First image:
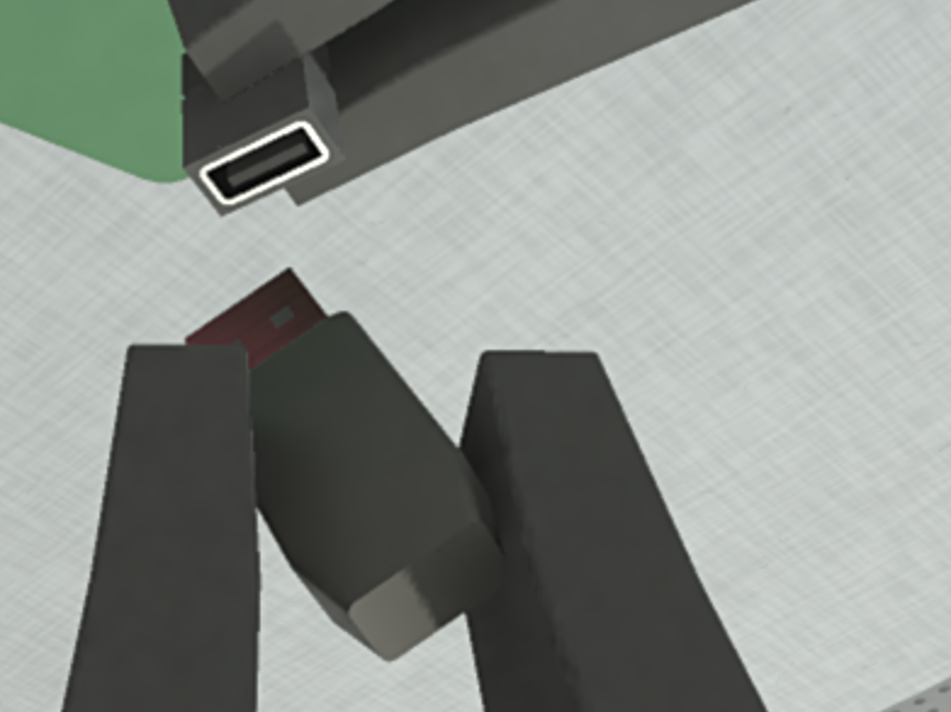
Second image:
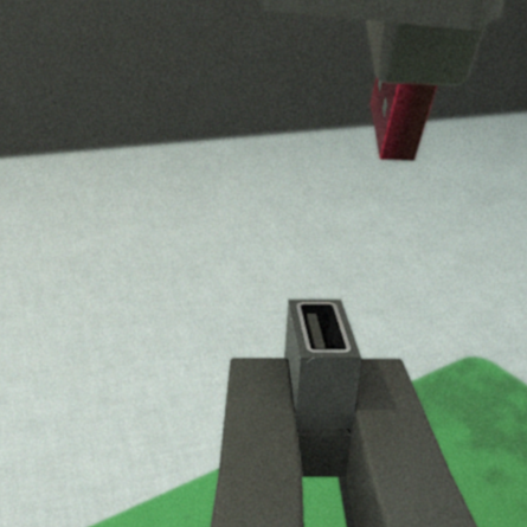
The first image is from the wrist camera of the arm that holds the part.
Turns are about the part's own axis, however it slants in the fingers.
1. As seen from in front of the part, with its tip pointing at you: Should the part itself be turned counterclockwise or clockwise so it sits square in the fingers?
counterclockwise
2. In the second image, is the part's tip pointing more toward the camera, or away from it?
away
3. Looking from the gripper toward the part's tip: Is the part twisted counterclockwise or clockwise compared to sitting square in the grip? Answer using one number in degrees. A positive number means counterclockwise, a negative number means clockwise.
31
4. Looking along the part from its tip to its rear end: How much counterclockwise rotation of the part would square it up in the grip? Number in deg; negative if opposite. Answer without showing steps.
31
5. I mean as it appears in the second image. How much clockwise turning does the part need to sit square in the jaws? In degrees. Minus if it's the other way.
31
